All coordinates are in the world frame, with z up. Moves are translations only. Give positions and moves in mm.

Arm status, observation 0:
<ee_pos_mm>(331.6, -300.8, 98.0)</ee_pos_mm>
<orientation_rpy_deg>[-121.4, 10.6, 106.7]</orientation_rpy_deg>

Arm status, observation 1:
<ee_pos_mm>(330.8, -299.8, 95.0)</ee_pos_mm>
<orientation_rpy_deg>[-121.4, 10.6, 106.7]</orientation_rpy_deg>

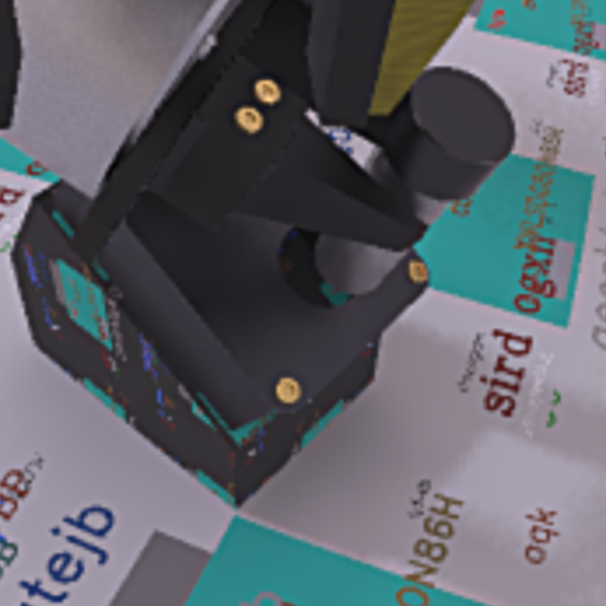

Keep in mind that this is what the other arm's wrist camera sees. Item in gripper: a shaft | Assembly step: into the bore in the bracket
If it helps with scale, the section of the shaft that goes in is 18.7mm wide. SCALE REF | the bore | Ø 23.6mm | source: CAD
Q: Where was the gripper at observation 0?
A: (331.6, -300.8, 98.0)
